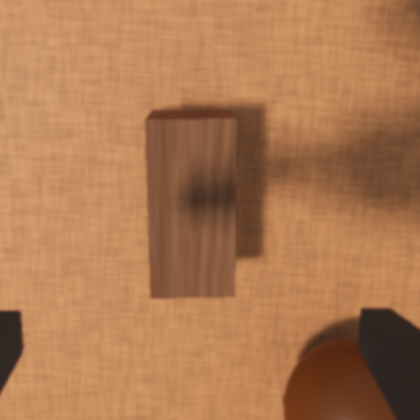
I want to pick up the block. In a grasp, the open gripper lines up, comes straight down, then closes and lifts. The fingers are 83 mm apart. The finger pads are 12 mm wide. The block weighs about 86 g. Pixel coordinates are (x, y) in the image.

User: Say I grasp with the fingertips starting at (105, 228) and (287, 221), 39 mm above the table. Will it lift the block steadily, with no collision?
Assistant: Yes
